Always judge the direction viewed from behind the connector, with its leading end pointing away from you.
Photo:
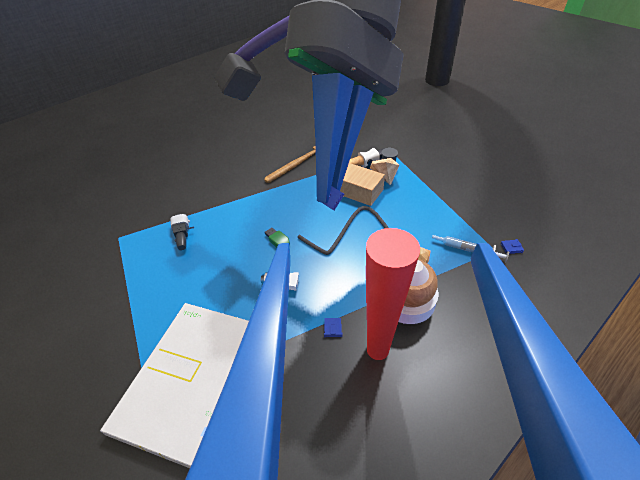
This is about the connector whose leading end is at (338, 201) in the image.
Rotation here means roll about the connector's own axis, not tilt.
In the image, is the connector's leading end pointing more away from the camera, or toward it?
toward
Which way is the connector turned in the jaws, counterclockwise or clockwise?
counterclockwise
